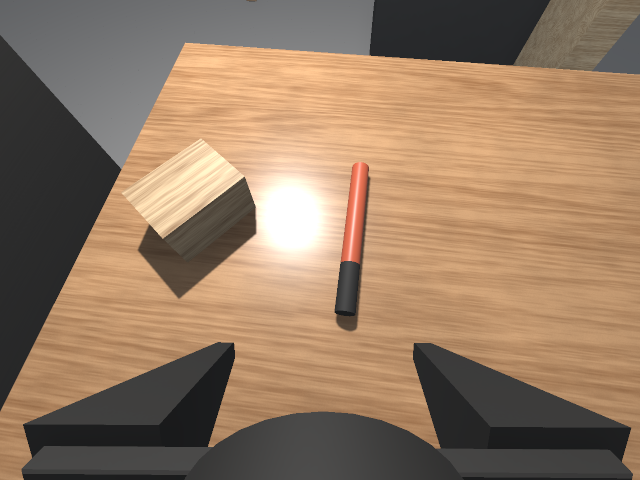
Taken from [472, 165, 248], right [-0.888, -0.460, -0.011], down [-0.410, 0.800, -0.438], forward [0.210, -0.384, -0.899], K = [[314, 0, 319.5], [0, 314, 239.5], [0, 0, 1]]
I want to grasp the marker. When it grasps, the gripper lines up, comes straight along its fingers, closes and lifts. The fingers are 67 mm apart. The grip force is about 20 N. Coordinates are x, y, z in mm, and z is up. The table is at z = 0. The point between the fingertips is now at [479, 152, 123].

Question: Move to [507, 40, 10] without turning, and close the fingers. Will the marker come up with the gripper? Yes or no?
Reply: Yes
